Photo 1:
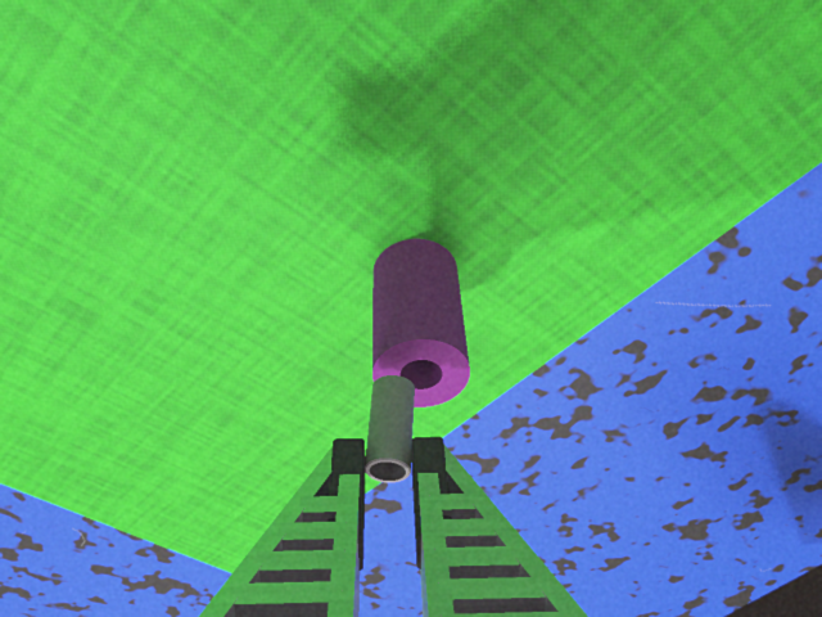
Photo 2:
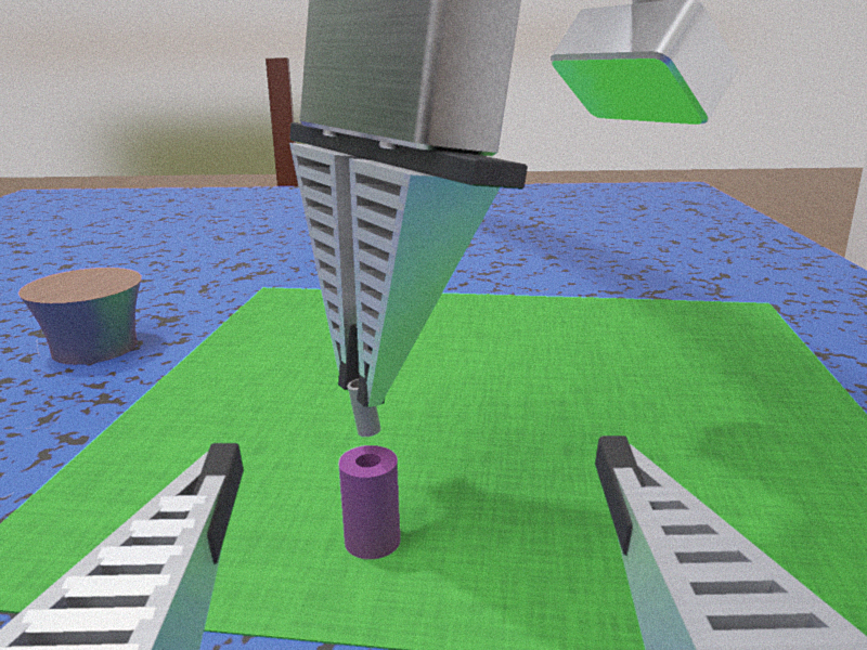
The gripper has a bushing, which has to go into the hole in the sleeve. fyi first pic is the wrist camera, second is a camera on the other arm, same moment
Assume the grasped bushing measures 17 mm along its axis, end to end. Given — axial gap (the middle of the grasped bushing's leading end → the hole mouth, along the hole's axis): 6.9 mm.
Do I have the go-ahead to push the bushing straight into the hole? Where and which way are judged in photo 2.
Not yet. Swing the bushing's rear end 8° to the right, pivoting on its leading end. Move the bushing 0.09 cm to the left and 0.65 cm toward the viewer. Then slide it straight in.
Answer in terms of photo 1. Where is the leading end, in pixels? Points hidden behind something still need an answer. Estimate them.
(393, 388)
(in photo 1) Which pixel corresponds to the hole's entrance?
(421, 374)
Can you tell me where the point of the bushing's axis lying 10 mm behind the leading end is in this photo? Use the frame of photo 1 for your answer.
(390, 435)
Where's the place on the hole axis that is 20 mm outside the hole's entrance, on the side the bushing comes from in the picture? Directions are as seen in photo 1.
(426, 459)
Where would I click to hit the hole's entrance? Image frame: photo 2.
(368, 460)
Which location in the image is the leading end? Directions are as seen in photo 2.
(369, 430)
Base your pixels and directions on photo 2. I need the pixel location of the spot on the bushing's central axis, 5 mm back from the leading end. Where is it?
(366, 417)
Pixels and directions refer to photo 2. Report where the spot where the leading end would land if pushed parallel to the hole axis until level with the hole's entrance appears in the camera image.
(370, 449)
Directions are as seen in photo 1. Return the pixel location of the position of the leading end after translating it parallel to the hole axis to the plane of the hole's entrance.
(392, 361)
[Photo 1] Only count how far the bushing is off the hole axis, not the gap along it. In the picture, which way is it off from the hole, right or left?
left
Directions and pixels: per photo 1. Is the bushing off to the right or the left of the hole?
It's off to the left.
